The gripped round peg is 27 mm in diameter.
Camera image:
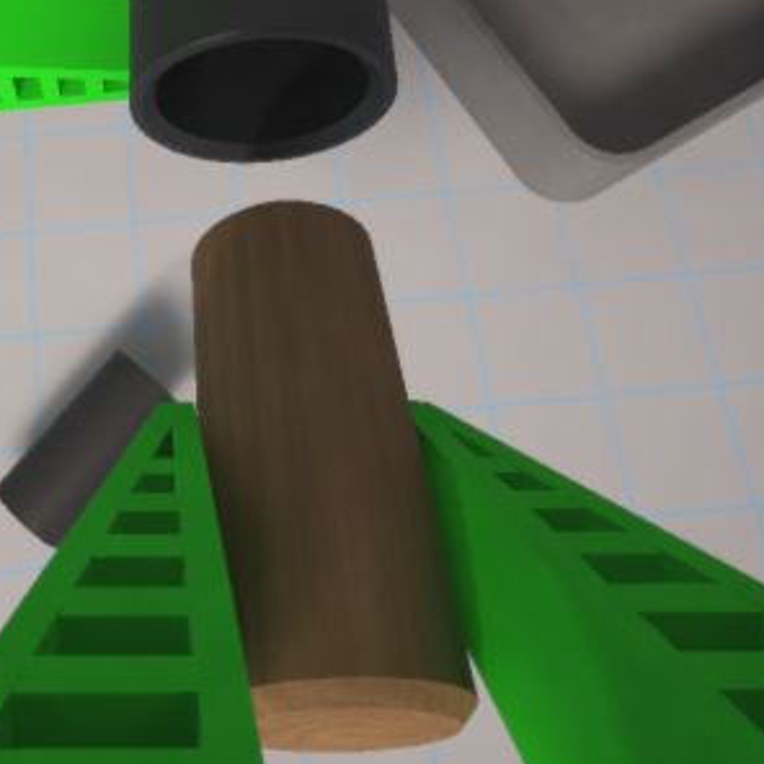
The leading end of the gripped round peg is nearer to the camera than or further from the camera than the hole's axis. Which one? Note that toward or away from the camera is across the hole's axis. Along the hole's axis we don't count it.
Further

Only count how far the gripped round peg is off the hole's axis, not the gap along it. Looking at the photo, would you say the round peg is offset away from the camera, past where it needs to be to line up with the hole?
Yes

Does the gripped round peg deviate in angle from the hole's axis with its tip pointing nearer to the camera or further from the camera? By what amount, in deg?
Further, 20°

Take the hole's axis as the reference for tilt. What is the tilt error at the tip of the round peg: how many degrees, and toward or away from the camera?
20° away from the camera
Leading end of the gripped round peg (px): (279, 251)
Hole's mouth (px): (261, 107)
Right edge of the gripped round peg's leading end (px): (356, 244)
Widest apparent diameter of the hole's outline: 216 px
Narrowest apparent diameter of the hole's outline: 106 px
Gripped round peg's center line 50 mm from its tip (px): (326, 601)
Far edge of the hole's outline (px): (264, 153)
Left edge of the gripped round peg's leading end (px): (204, 258)
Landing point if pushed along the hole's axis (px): (271, 129)
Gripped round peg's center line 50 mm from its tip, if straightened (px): (305, 618)
